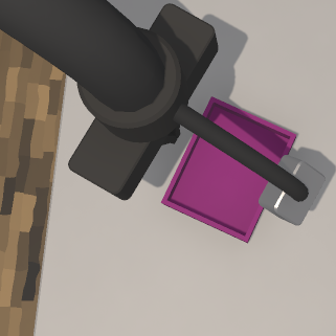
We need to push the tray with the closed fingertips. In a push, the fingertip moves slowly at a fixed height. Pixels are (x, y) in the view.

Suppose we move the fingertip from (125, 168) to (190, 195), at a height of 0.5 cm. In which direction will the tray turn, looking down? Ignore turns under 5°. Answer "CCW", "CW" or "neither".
CCW

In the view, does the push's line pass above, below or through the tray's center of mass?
Below it

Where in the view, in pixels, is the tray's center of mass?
(229, 170)

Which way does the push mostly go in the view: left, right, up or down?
right
